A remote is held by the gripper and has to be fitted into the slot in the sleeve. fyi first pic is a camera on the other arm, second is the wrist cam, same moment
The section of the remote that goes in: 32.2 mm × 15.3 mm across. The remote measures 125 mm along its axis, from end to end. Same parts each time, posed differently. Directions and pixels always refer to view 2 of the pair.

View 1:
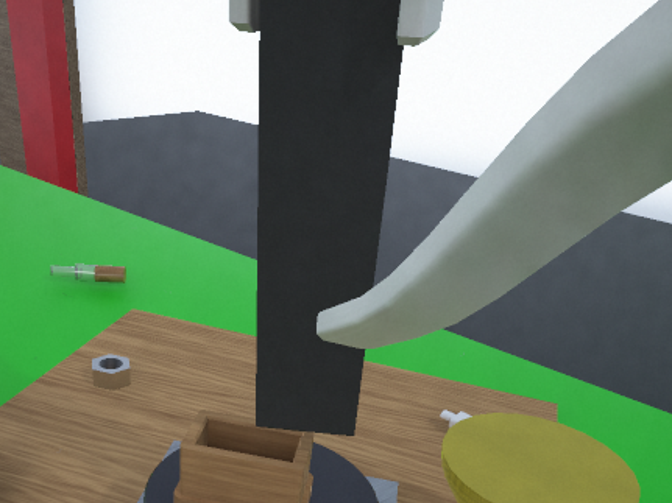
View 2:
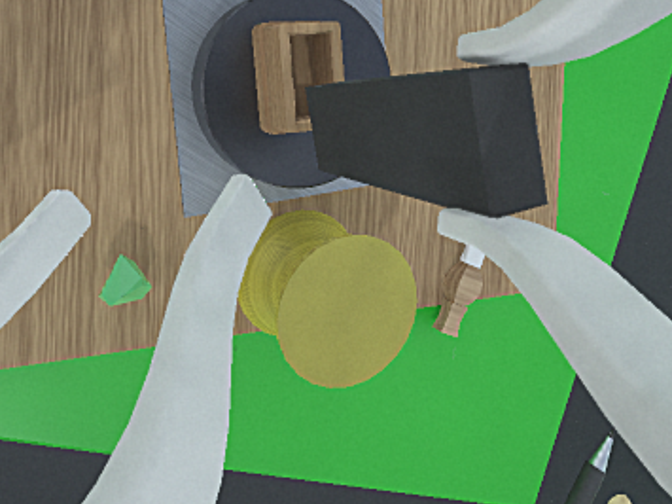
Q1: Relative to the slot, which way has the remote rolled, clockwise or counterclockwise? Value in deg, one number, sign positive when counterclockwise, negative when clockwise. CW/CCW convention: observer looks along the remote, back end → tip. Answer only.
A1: 4
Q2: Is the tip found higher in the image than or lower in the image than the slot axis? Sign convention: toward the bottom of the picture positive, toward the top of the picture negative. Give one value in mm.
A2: 18.6
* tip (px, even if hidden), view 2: (329, 125)
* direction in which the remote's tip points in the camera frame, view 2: [-0.42, -0.01, 0.91]

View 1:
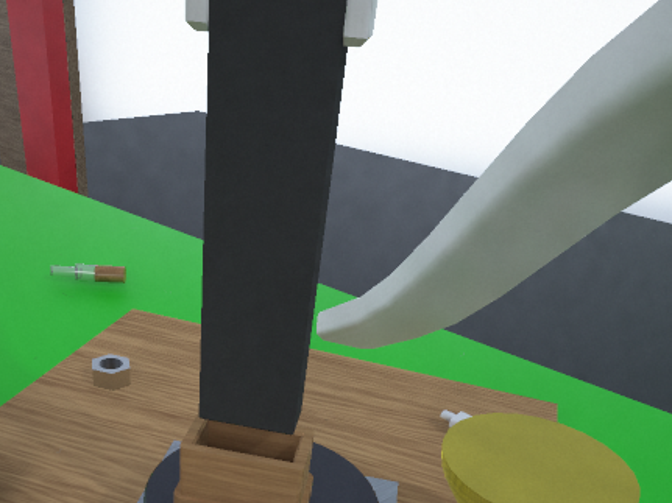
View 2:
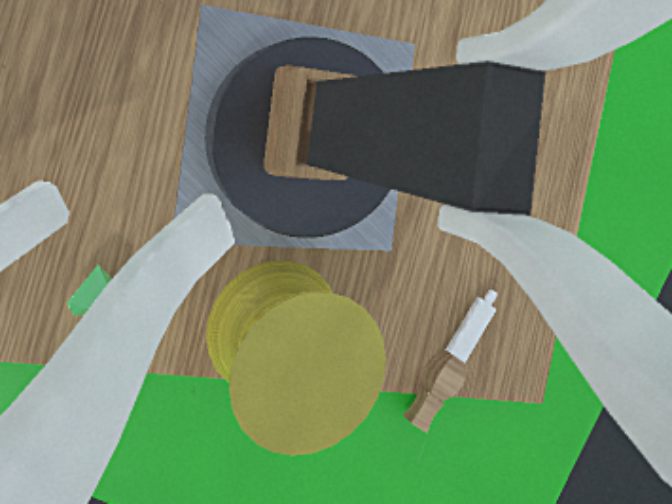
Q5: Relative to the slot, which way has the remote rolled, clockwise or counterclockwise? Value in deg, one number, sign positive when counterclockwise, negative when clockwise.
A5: 0
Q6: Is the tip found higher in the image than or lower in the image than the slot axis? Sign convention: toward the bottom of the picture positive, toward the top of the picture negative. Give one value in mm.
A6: 0.0
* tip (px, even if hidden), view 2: (329, 125)
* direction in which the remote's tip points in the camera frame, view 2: [-0.42, -0.01, 0.91]

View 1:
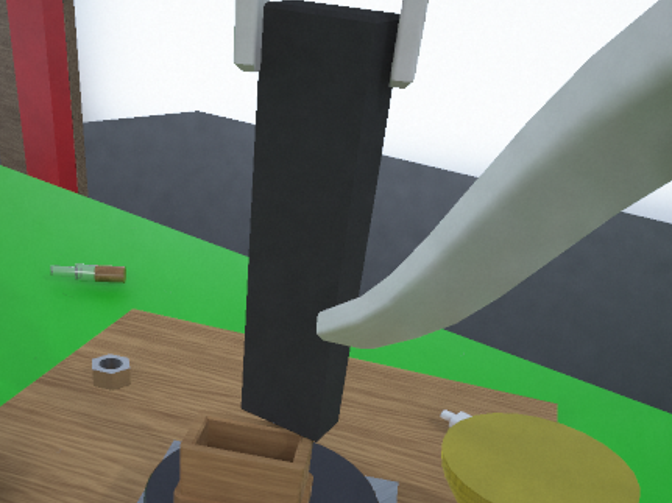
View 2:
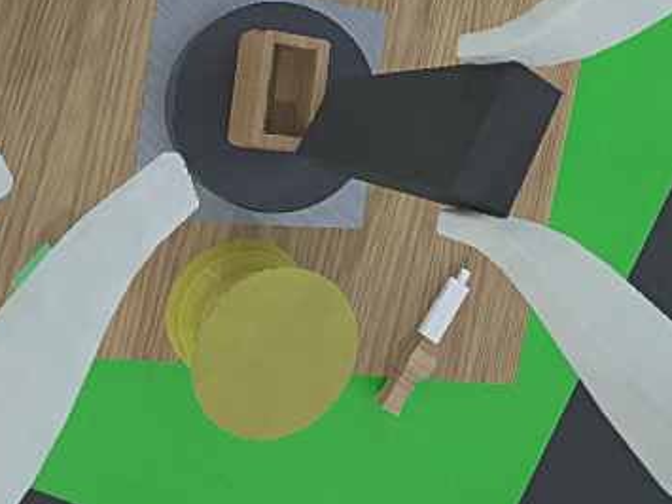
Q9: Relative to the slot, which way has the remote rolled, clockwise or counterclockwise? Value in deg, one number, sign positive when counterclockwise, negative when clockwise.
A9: -22
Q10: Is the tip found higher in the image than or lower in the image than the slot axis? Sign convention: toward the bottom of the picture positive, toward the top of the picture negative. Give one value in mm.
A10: 12.5
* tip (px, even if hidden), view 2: (329, 125)
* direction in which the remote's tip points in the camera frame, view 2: [-0.42, -0.01, 0.91]
